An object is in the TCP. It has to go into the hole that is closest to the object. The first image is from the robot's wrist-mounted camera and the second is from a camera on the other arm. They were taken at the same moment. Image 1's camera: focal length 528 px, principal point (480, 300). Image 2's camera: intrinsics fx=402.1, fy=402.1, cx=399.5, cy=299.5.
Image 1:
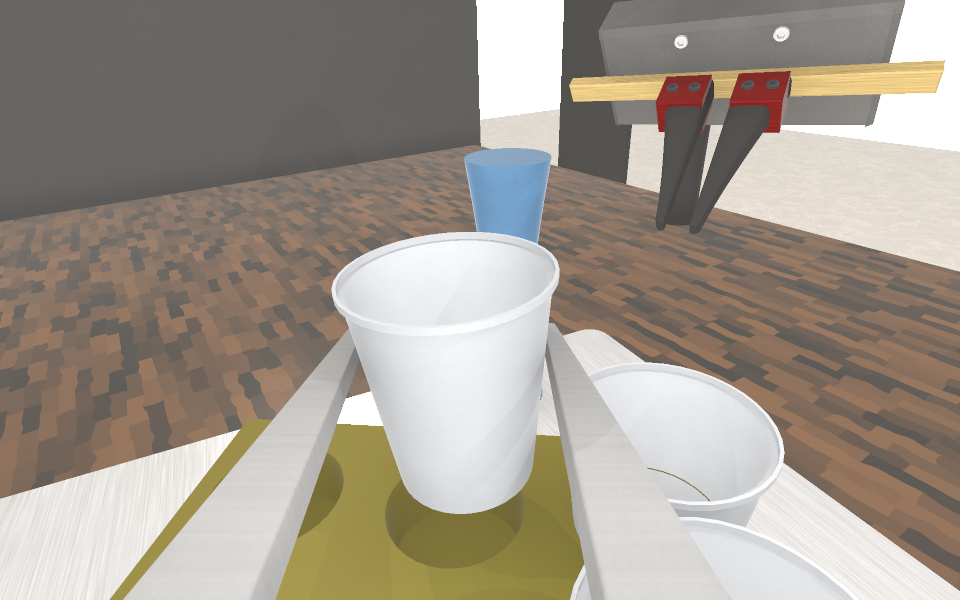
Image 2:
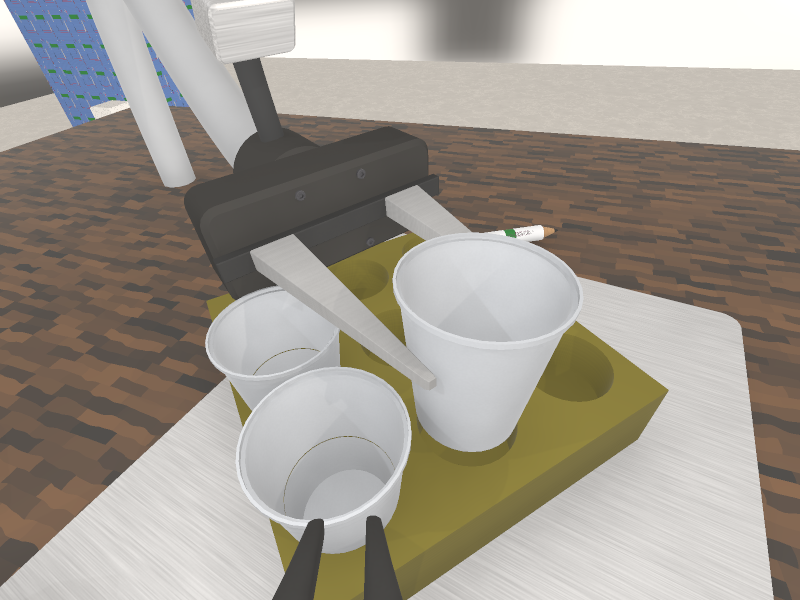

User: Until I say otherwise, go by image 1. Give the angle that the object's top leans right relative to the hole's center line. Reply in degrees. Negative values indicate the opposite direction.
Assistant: -2.4
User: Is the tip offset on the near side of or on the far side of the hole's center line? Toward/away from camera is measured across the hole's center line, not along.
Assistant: Far side
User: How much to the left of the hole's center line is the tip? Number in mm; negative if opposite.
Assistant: -5.0
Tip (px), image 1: (466, 459)
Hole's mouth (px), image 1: (454, 505)
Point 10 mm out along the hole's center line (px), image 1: (453, 484)
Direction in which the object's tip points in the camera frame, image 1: [0.07, 0.89, 0.46]
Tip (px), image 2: (465, 405)
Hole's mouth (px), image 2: (466, 418)
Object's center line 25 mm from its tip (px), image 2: (471, 366)
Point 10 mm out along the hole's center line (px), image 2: (467, 406)
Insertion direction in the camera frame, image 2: [0.04, 0.76, 0.65]
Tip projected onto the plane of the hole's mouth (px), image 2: (463, 428)
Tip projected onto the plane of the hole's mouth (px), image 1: (469, 498)
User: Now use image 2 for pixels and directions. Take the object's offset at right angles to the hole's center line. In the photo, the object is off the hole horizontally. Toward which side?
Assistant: The left side
